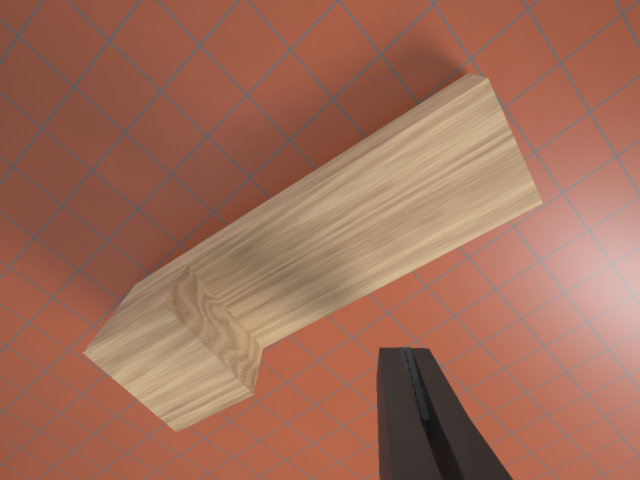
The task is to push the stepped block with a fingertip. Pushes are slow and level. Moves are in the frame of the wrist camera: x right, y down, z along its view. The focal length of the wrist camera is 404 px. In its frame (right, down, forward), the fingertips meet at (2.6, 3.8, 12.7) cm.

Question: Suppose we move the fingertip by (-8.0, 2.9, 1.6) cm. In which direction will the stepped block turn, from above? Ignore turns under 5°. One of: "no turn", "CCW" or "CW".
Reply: no turn

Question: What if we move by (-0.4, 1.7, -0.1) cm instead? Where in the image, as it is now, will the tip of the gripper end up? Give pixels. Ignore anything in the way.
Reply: (388, 416)

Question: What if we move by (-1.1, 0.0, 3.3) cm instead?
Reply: (358, 336)
